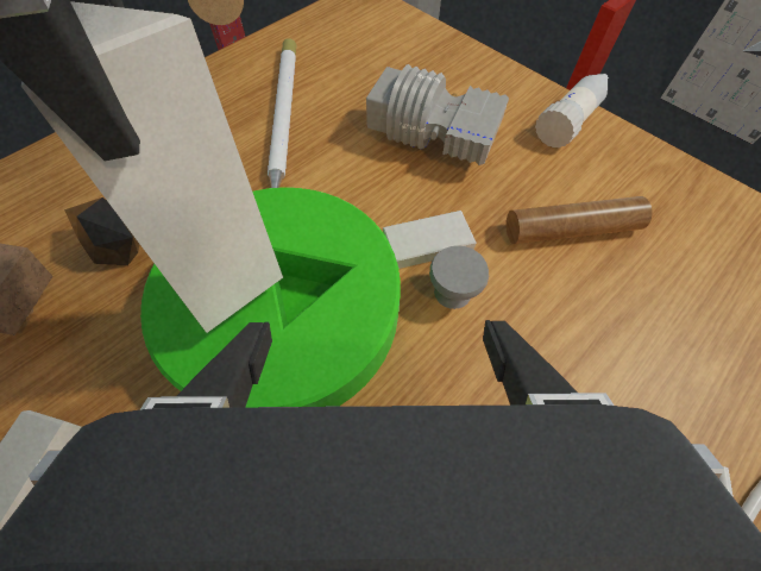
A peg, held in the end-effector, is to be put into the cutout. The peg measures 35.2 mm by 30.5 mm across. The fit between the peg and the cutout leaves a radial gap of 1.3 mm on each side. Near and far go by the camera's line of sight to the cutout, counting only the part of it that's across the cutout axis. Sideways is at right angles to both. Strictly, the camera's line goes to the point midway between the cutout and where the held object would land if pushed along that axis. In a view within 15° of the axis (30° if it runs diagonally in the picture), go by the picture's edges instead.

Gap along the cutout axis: 8 mm
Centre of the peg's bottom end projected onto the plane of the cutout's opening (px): [238, 299]
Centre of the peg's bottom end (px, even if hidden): [232, 290]
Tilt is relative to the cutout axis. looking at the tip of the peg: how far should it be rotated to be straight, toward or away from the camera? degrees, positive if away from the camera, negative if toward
+4.8°
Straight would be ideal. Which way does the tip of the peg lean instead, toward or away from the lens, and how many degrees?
Toward the lens, 4.8°
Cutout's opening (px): [301, 278]
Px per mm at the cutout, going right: 2.4
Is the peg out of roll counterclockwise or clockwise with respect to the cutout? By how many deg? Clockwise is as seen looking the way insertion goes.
Clockwise, 1.7 degrees
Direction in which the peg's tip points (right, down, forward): [0.02, 0.56, 0.83]
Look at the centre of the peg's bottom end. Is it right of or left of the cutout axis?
Left
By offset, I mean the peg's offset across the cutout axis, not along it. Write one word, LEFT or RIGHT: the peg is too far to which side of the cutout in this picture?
LEFT
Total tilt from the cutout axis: 4.9 degrees
